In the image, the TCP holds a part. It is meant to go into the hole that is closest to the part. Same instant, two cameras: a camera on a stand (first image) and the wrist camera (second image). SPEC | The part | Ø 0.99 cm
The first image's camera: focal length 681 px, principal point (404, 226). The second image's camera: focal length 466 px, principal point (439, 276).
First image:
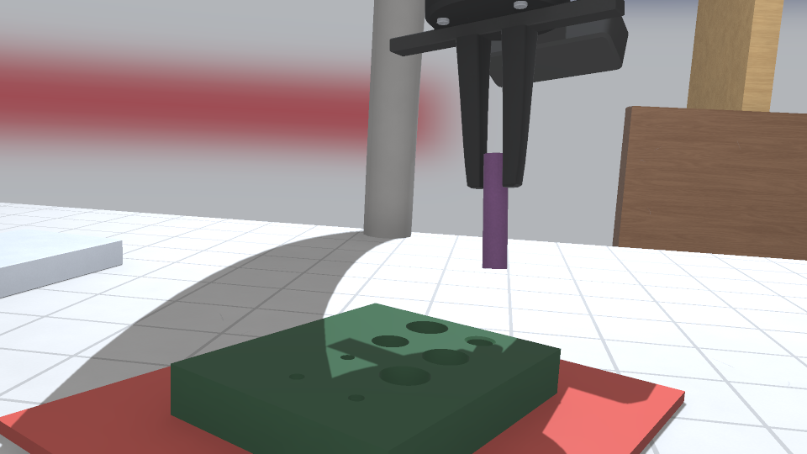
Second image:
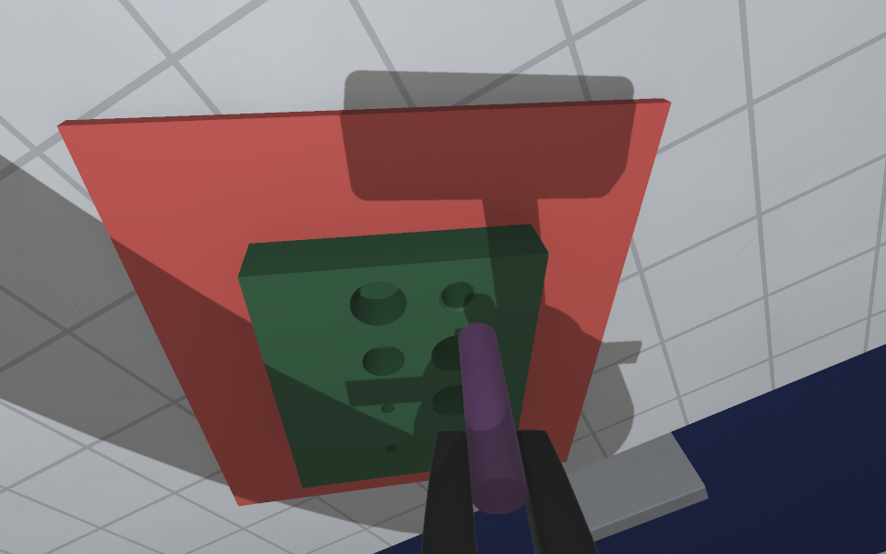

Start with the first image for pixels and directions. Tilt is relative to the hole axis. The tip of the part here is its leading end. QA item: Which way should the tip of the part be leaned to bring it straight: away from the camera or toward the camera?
The tip should be leaned 10° away from the camera.
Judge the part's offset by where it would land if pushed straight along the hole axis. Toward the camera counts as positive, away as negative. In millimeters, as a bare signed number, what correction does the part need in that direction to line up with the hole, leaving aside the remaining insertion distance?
7.8
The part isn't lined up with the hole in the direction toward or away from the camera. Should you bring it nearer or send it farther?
Nearer
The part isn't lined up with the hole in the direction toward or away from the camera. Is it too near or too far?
Too far
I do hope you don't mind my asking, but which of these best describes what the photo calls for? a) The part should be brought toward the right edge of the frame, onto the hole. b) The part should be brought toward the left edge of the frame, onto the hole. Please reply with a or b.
b
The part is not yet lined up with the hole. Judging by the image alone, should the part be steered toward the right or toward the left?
Toward the left
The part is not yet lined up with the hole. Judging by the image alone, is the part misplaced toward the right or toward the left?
Toward the right
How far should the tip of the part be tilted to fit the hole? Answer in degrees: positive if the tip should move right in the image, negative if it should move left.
-3°
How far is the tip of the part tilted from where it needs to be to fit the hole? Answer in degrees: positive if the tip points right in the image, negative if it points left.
+3°
